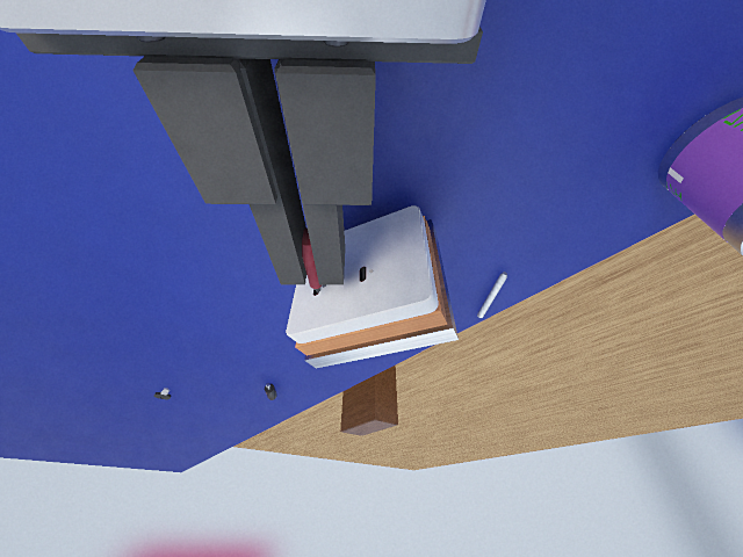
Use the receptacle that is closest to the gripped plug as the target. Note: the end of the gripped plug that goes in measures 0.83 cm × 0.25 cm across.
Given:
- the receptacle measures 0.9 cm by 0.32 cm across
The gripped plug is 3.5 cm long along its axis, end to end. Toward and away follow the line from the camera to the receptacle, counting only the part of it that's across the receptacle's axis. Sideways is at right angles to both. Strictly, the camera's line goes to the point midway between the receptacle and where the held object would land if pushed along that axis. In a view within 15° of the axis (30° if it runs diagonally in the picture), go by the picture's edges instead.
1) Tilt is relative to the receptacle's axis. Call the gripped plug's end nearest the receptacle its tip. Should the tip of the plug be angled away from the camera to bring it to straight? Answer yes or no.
no
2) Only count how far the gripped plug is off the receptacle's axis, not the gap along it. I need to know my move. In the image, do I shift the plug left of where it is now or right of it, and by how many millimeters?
Left of it, 2 mm
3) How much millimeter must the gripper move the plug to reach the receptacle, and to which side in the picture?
2 mm to the left
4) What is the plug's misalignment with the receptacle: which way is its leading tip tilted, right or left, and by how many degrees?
Left, 18 degrees
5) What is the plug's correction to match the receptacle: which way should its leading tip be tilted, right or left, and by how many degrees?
Right, 18 degrees
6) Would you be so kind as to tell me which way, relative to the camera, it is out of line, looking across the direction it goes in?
Toward the camera
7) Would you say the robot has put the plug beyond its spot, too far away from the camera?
No
